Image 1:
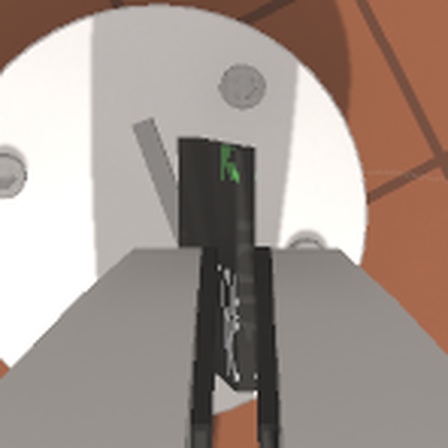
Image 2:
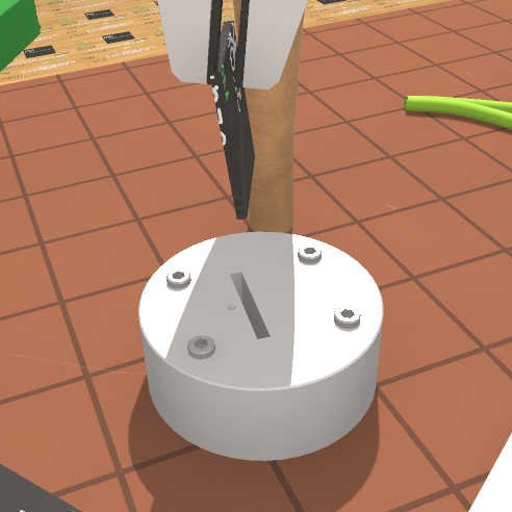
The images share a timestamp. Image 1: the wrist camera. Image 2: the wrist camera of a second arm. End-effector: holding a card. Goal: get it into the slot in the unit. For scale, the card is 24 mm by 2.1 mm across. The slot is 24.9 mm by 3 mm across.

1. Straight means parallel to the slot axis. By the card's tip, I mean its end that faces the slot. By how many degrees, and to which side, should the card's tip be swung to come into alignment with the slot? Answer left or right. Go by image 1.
6 degrees, right
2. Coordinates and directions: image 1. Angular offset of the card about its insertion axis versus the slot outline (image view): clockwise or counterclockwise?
clockwise
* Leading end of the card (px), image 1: (187, 239)
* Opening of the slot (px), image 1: (174, 206)
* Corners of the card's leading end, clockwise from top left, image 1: (177, 136), (195, 136), (197, 340), (179, 341)
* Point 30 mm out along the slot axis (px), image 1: (188, 236)
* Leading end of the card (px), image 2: (246, 186)
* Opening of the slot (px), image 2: (249, 303)
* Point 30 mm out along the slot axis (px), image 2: (245, 196)
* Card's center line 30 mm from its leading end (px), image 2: (224, 54)
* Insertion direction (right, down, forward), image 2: [0.05, 0.82, 0.58]
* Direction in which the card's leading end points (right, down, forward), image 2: [0.17, 0.79, 0.59]
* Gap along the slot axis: 32.5 mm
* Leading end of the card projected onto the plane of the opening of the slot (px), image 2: (250, 303)
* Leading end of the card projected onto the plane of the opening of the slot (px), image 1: (171, 206)
